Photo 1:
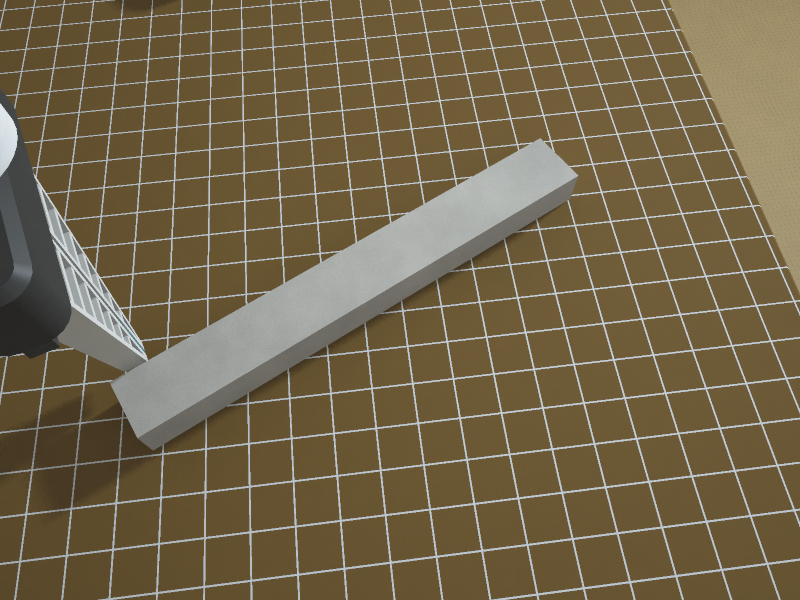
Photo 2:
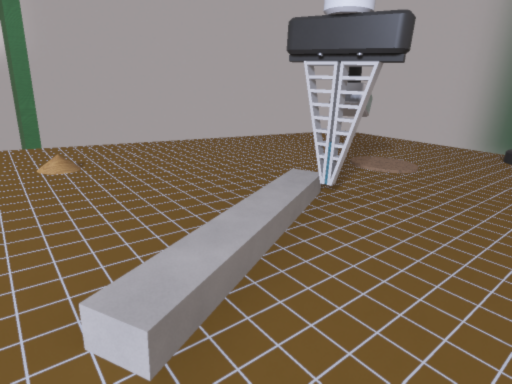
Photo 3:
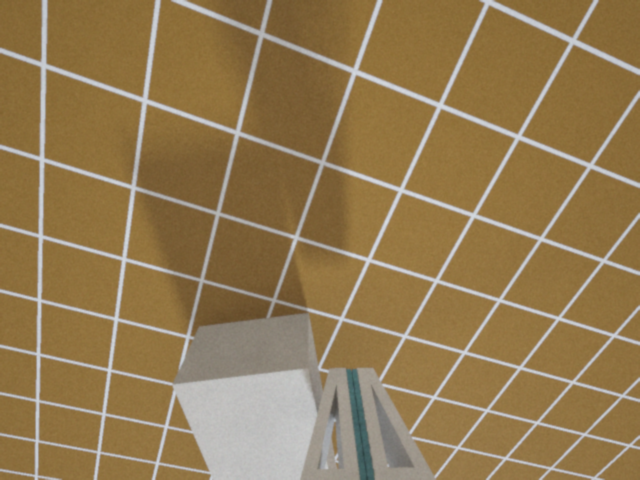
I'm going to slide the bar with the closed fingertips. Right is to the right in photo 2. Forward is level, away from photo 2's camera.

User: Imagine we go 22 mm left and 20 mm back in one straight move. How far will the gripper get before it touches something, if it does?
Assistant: About 3 mm
